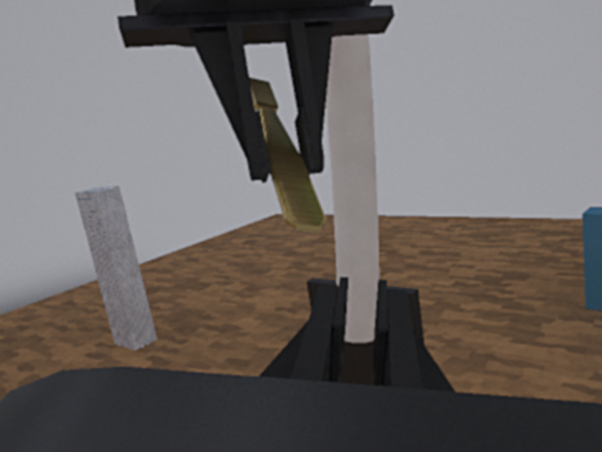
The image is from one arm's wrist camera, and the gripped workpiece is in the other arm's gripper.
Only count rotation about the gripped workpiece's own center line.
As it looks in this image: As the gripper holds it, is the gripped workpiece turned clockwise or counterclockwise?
Clockwise
